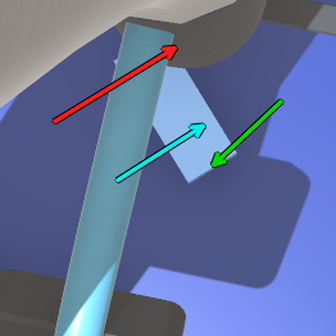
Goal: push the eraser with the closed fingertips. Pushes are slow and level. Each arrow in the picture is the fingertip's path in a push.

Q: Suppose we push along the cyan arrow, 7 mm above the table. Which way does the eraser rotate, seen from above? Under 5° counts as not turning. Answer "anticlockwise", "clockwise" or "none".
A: anticlockwise
